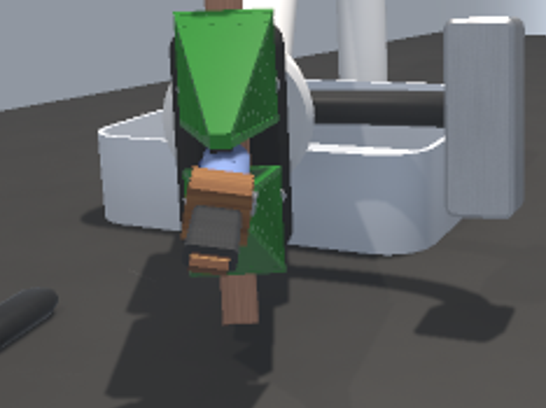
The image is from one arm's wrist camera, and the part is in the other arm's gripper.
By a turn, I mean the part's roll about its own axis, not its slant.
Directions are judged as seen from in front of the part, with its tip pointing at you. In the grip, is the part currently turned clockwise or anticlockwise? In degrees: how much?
clockwise, 11°
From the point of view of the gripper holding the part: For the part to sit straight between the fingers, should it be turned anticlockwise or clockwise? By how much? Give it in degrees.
clockwise, 11°
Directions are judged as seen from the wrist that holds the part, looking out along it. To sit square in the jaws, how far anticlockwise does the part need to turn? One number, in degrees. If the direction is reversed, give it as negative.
-11
